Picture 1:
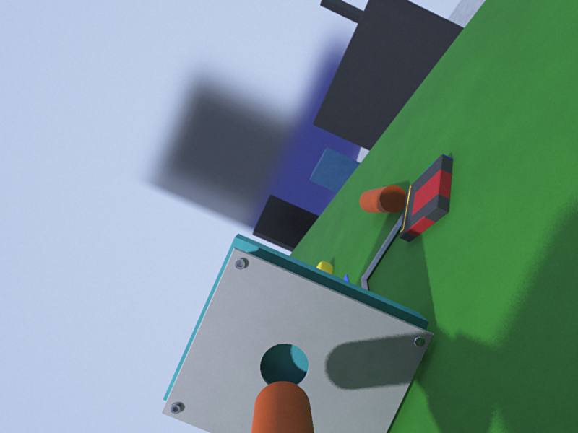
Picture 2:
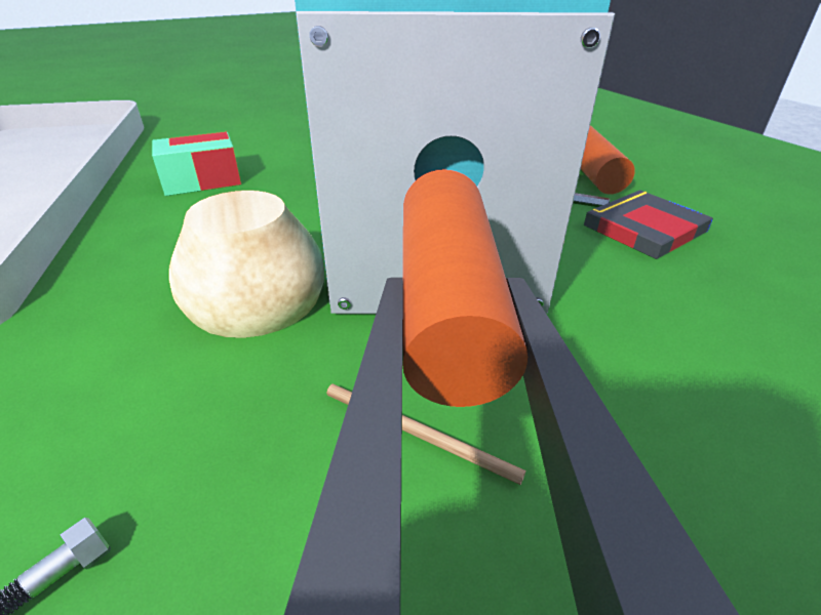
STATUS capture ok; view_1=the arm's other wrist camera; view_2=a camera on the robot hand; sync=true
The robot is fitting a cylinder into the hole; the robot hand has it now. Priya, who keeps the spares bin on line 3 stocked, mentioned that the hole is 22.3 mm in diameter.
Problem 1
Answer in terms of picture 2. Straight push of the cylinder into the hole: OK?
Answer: Not yet. Shift the cylinder 3.5 mm right. Then guide it straight in.
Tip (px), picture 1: [282, 408]
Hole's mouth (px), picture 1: [284, 367]
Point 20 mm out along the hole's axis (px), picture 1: [285, 392]
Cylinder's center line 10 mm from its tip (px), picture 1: [282, 425]
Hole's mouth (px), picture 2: [449, 171]
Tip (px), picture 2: [442, 207]
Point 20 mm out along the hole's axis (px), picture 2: [454, 198]
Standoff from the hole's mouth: 25.4 mm
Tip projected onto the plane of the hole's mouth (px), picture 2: [437, 172]
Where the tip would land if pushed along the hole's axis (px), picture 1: [281, 374]

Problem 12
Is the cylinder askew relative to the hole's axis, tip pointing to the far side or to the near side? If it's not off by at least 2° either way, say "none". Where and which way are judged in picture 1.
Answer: none
